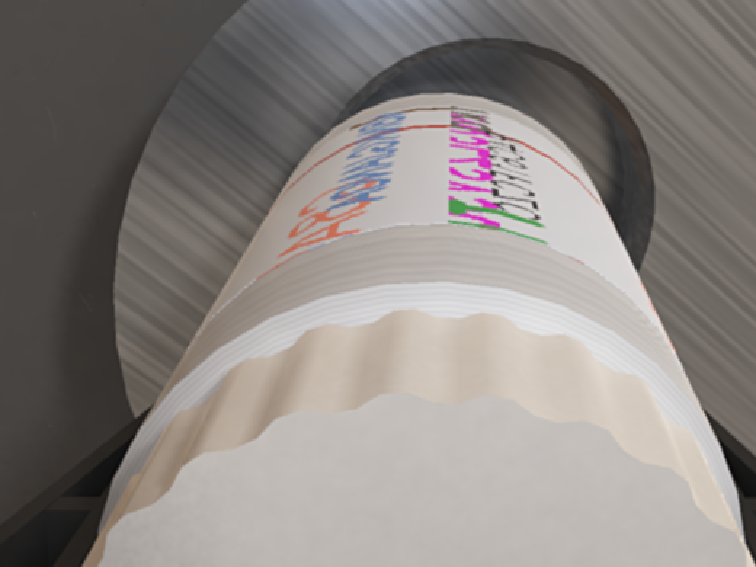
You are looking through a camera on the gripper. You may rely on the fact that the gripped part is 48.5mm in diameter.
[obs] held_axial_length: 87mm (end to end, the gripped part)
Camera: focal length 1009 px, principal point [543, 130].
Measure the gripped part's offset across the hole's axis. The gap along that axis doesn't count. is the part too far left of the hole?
yes
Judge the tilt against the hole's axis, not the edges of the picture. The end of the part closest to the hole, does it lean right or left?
It leans right.
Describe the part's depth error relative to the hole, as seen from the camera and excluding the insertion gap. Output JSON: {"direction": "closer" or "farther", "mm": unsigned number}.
{"direction": "farther", "mm": 0.6}
